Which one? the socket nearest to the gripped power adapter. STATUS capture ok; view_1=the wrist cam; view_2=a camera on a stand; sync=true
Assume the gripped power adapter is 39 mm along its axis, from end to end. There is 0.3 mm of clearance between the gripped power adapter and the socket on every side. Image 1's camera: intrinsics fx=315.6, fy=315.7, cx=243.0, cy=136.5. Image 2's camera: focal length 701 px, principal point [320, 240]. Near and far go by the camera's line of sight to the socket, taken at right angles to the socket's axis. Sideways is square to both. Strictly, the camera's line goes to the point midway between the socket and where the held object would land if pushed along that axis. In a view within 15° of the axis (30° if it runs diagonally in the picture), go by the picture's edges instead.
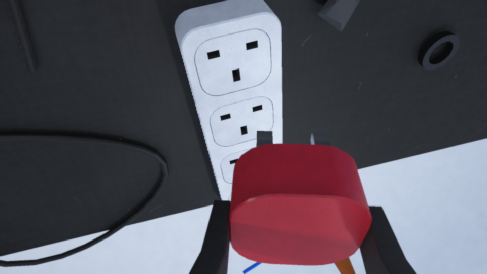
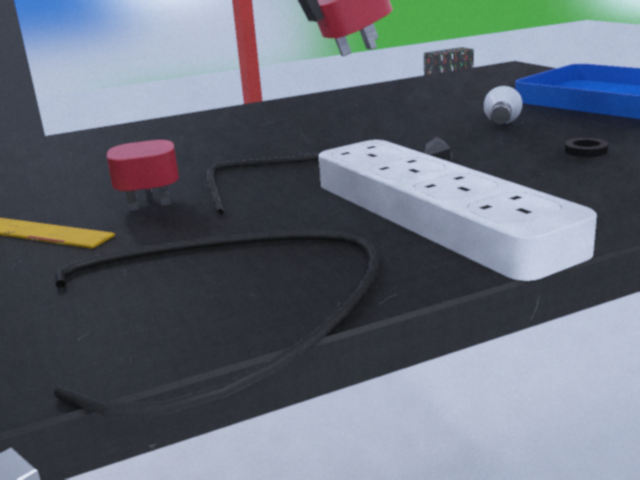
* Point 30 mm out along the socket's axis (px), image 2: [364, 110]
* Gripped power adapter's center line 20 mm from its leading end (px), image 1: [292, 189]
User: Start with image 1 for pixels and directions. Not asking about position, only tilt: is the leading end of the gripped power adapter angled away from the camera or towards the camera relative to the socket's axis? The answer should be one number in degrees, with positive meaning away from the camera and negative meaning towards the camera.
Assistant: +11
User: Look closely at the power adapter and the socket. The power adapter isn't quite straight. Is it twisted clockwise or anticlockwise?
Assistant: clockwise
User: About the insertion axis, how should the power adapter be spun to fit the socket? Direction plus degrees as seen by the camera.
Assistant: CCW 7°
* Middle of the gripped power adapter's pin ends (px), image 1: [289, 151]
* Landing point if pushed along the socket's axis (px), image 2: [371, 151]
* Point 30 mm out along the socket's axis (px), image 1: [250, 95]
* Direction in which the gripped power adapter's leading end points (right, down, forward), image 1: [0.04, -0.67, 0.74]
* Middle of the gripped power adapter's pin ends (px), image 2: [366, 48]
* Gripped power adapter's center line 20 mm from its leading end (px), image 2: [355, 19]
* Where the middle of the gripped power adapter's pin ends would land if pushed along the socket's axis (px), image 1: [242, 62]
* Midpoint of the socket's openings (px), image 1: [234, 64]
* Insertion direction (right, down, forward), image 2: [0.07, 0.92, 0.39]
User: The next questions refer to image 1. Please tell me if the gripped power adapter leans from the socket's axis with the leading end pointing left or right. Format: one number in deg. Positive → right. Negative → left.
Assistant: +16
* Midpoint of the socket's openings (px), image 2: [365, 153]
